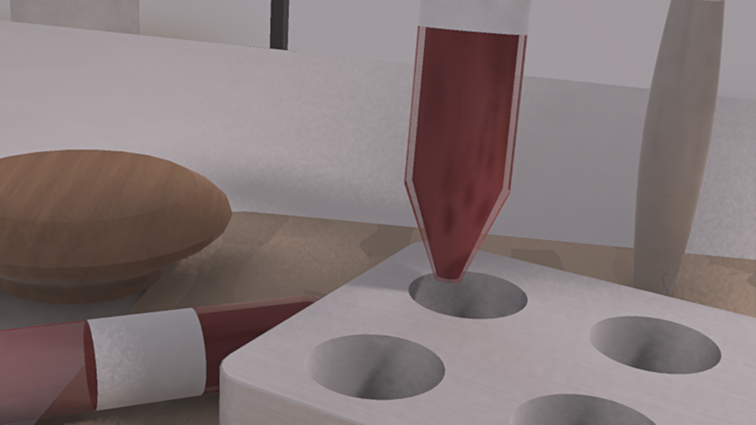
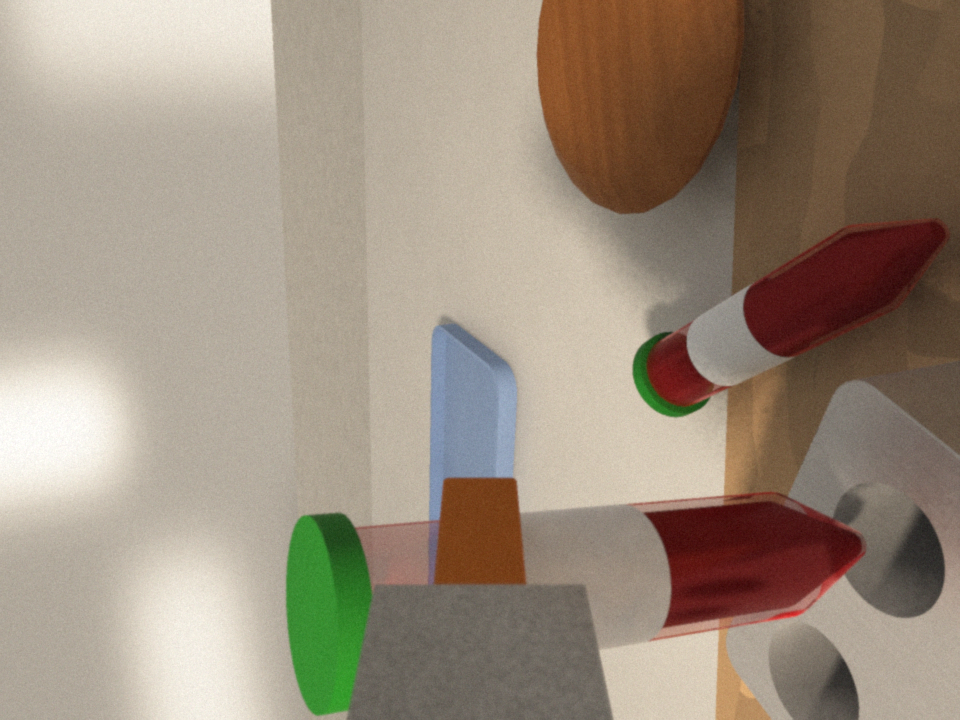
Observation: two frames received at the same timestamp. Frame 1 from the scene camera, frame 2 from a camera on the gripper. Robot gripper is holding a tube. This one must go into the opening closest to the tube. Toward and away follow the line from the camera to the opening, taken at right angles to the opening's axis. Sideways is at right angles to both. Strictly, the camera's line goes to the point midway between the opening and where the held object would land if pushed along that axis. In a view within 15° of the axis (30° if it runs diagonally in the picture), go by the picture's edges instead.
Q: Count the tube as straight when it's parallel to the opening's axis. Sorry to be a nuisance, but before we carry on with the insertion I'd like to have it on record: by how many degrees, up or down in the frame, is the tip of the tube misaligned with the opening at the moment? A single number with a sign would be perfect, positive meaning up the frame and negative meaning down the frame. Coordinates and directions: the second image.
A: -6°
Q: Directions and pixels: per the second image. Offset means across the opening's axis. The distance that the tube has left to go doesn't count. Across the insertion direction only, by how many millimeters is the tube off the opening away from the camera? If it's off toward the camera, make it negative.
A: +4.2 mm
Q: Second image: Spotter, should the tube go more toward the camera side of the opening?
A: Yes
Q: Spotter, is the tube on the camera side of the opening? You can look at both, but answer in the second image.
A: No
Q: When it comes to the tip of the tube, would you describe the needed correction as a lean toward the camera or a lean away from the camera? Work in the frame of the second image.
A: Toward
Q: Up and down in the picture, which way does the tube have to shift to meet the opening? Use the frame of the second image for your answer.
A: Down
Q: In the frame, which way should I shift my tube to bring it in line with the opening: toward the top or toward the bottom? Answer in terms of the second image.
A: bottom
